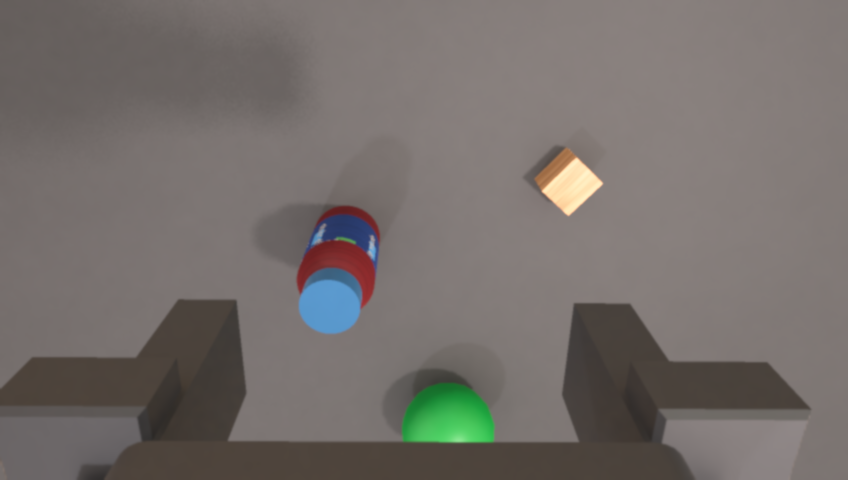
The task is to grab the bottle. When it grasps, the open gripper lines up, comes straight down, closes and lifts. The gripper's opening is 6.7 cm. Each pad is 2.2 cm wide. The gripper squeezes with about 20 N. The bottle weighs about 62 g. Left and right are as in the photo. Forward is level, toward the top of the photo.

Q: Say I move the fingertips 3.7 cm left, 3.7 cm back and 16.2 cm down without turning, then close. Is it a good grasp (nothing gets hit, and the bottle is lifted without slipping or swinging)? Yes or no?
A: No

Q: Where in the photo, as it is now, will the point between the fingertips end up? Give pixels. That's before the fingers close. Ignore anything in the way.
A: [329, 226]

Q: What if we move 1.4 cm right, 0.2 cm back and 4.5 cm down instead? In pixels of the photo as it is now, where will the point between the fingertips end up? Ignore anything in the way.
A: [456, 262]

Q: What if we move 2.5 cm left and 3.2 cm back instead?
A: [296, 470]
